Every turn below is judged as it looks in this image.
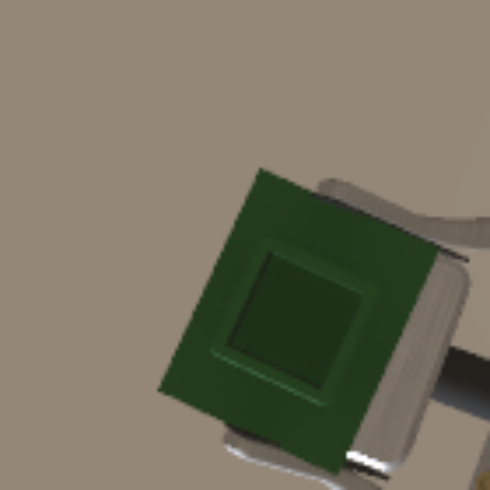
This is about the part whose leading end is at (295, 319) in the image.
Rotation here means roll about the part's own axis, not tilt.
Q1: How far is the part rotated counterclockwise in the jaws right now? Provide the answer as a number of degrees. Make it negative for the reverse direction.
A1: -4
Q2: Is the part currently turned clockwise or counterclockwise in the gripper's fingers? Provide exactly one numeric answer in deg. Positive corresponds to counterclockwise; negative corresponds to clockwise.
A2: -4
